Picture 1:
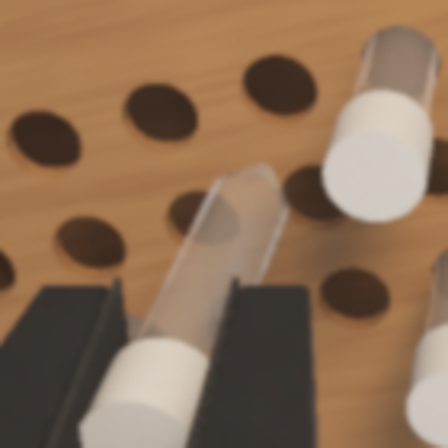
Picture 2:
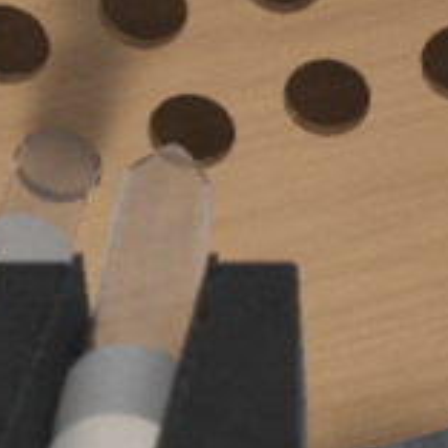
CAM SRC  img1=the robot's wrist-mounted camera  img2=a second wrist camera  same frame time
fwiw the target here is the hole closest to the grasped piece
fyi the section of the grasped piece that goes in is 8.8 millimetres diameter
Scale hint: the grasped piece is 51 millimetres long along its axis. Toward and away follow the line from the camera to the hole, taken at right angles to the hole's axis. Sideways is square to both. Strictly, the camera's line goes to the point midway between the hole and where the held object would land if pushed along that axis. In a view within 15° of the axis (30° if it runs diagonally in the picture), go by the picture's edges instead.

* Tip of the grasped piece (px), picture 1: [263, 172]
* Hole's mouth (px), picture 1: [278, 90]
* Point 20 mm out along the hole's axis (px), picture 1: [249, 168]
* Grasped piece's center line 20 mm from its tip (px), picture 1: [221, 263]
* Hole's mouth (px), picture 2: [191, 132]
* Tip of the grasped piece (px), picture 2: [173, 153]
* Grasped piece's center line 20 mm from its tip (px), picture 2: [154, 257]
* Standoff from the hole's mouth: 1.27 cm
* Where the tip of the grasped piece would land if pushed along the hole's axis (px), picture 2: [188, 96]
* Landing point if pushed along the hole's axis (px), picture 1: [280, 122]

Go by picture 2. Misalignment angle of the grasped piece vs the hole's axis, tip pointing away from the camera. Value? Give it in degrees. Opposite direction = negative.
0.9

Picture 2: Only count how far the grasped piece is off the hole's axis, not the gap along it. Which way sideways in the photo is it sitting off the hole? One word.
left

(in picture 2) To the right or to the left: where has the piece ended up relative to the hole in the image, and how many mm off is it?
To the left, 1.3 mm

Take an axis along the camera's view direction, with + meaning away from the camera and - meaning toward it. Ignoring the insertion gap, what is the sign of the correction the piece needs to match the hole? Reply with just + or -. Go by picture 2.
+

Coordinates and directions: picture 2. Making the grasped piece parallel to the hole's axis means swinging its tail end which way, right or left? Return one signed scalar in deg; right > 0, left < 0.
-2.6

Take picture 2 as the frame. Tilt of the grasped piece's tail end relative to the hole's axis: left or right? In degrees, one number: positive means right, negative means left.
2.6
